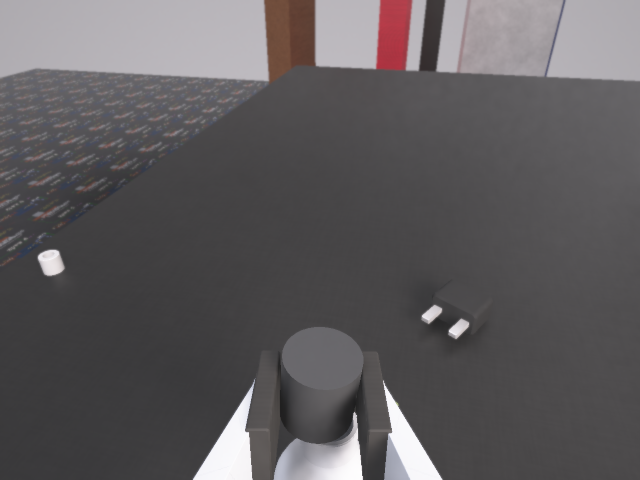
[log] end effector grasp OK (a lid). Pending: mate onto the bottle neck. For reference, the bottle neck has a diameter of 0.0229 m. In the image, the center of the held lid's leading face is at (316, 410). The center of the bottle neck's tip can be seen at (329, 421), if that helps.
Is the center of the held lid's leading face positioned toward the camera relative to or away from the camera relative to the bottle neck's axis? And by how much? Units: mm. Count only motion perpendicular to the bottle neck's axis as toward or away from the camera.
Toward, 2.7 mm
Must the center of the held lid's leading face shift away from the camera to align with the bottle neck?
Yes
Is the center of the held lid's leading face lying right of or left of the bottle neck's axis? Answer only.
Left
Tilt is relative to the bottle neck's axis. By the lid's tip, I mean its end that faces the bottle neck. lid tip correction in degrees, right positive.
3
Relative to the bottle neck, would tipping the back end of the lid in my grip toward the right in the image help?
No
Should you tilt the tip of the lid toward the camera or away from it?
toward
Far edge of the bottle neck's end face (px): (329, 400)
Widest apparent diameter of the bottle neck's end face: 57 px
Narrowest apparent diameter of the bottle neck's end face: 45 px
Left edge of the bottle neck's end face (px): (301, 419)
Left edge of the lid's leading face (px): (279, 406)
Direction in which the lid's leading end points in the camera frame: [-0.08, 0.83, 0.55]
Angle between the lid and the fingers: 80°
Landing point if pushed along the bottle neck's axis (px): (315, 426)
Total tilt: 8°
